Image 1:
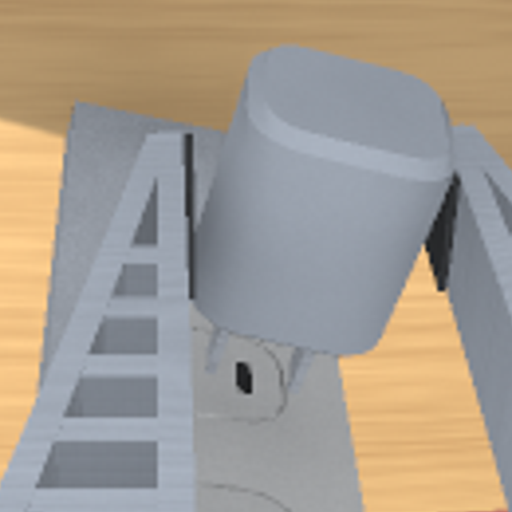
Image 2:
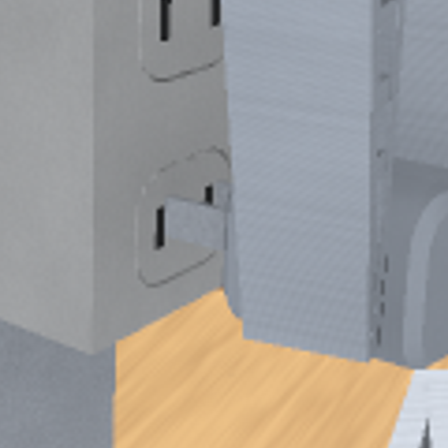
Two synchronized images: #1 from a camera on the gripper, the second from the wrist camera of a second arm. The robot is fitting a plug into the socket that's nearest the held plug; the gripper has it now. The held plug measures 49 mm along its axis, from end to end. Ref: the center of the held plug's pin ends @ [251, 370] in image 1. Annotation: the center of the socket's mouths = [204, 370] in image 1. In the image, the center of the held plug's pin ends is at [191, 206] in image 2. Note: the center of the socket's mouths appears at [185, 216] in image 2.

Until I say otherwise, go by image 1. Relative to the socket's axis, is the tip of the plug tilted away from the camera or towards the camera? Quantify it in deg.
away, 3 deg
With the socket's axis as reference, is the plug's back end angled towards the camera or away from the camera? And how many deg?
towards, 3 deg
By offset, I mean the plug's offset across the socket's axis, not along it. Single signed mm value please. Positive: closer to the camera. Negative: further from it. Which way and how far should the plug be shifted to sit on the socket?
-3.2
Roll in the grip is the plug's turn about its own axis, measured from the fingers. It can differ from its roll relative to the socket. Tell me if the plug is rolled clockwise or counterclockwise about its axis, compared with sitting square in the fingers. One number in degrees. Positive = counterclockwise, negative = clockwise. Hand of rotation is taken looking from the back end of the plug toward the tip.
-6
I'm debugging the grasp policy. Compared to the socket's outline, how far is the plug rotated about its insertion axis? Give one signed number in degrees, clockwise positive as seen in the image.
5°
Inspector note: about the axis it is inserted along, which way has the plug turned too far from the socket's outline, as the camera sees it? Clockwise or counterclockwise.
clockwise
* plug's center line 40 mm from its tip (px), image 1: [335, 156]
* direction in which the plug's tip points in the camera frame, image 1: [-0.21, 0.87, 0.44]
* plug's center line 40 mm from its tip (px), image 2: [411, 261]
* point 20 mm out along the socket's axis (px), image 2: [284, 248]
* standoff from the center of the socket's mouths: 5.5 mm
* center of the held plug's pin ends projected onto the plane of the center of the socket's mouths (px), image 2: [164, 198]
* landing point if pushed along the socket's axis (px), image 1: [241, 397]
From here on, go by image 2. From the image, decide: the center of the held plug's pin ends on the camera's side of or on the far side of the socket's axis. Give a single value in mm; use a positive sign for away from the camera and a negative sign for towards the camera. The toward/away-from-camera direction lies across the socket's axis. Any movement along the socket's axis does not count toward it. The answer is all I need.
-7.3
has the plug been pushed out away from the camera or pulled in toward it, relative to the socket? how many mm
pulled in toward the camera, 7.3 mm
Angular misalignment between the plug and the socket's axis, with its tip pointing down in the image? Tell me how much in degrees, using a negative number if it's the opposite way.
3
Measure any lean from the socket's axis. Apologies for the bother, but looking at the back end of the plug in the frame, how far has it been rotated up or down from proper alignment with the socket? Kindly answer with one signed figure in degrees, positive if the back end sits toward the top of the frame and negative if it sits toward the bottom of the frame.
+3°
